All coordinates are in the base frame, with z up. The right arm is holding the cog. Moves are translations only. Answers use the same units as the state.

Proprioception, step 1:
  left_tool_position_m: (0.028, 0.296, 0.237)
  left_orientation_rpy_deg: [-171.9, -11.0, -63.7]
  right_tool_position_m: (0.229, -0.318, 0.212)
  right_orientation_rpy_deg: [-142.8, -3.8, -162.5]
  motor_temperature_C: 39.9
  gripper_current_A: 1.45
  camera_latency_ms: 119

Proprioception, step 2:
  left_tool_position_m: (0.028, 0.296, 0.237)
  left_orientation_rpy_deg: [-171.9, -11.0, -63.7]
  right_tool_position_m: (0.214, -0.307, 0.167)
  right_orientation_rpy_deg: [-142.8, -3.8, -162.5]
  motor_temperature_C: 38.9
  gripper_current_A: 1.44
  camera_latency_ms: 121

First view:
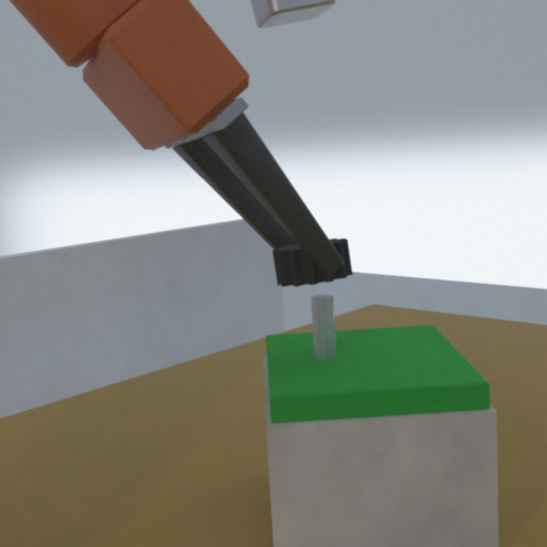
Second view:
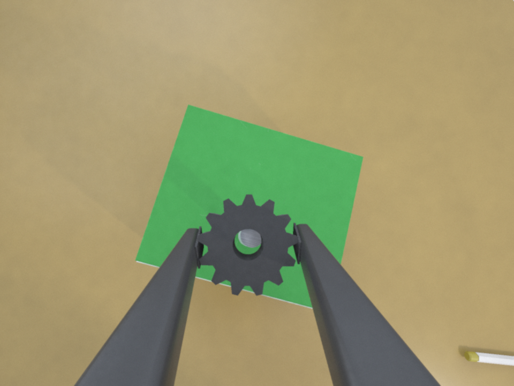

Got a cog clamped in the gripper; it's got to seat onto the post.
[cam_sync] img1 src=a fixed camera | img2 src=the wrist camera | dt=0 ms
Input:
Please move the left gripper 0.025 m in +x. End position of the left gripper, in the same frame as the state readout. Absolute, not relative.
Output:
(0.053, 0.296, 0.237)
